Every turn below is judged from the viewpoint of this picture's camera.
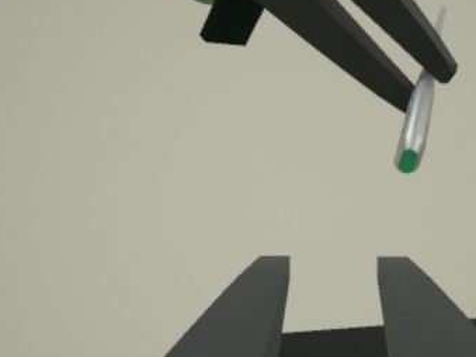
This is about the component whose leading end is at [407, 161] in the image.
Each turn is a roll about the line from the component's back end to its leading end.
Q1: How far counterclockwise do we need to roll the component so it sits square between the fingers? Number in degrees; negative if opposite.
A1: -18.2
